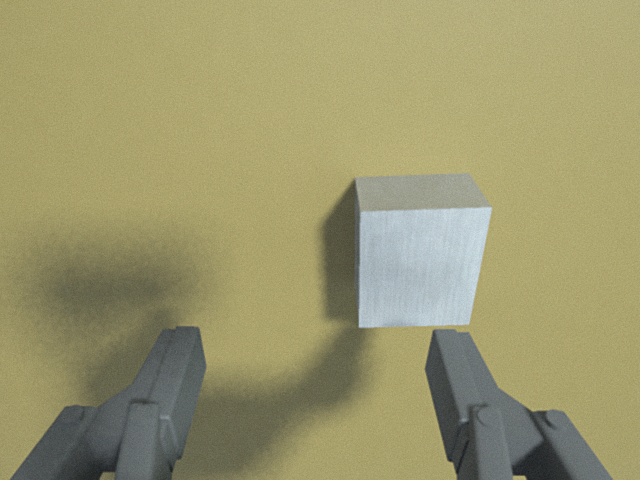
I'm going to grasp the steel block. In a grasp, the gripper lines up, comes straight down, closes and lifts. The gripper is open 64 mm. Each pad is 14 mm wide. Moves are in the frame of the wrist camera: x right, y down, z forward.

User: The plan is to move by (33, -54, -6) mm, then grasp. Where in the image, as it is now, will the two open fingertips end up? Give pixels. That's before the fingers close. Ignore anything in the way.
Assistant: (321, 154) and (556, 157)

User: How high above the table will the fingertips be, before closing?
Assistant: 17 mm

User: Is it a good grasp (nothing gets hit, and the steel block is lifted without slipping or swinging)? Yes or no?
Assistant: No

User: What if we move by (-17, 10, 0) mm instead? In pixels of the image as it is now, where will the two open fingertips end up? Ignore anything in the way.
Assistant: (144, 382) and (369, 384)

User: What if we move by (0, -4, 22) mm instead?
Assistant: (220, 318) and (412, 320)

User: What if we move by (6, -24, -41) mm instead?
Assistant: (180, 276) and (511, 279)
